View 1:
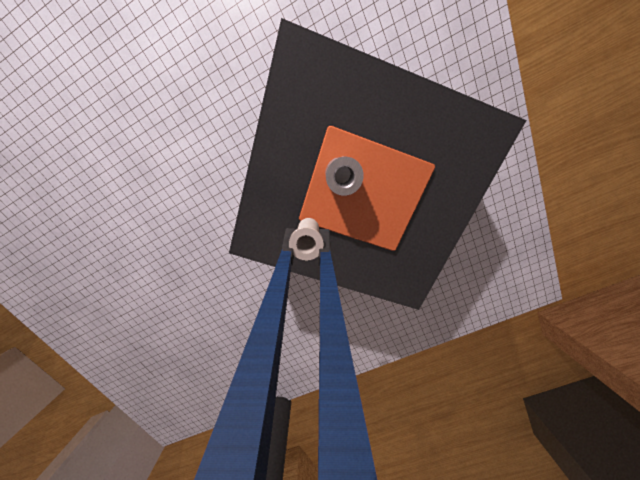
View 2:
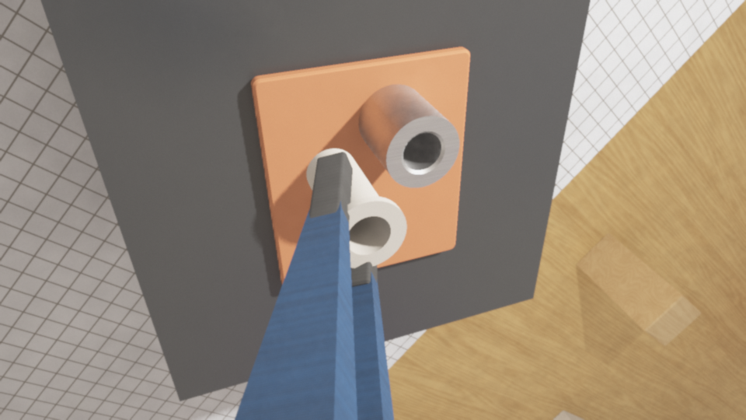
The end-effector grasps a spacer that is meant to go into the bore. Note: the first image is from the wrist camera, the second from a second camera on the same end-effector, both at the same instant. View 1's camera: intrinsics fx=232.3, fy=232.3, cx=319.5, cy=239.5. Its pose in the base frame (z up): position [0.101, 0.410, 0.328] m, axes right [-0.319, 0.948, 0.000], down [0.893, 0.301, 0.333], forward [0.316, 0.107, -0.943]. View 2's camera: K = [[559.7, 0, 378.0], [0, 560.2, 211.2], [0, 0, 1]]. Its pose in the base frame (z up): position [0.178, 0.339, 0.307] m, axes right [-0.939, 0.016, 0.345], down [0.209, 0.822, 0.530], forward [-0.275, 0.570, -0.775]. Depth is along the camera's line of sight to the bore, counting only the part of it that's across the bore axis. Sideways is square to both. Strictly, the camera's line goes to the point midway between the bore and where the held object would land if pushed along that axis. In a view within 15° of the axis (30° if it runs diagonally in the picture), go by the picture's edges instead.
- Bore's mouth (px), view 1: (344, 176)
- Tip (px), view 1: (308, 228)
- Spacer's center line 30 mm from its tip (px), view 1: (306, 243)
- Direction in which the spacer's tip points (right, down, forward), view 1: [0.00, -0.33, 0.94]
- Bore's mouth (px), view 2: (423, 153)
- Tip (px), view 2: (331, 171)
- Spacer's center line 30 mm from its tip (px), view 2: (367, 232)
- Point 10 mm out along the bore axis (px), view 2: (436, 167)
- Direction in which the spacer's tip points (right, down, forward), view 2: [-0.34, -0.53, 0.77]
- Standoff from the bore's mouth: 22.9 mm
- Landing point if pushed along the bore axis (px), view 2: (310, 135)
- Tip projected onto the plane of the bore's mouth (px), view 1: (310, 219)
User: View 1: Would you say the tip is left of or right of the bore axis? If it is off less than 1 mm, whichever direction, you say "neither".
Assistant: Left
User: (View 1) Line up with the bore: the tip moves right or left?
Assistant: Right
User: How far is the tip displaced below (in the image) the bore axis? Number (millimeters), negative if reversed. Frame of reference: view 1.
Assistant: 31.9
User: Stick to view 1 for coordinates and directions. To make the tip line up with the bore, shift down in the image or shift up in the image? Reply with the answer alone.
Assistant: Up
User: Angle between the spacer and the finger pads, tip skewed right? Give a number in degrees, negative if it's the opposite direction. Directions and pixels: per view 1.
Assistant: 0.0
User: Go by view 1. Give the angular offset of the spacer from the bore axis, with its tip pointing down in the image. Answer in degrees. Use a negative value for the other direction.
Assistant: 0.0
